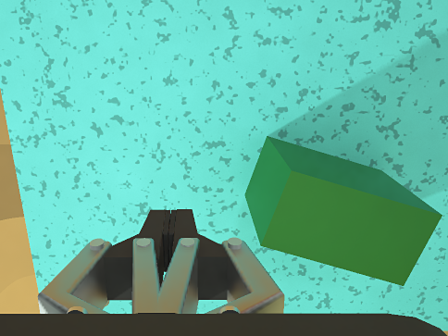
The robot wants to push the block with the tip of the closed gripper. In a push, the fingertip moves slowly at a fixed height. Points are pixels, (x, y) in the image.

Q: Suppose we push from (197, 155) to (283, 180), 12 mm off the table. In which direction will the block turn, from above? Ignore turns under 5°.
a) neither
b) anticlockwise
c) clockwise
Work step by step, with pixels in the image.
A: In the image, it goes mostly right.
The center of mass is at (328, 203). Projected to the push's height, it's at (318, 190).
The push's line passes through the center of mass.
Pushing right, through the center of mass, slides it with almost no turn.
Answer: a
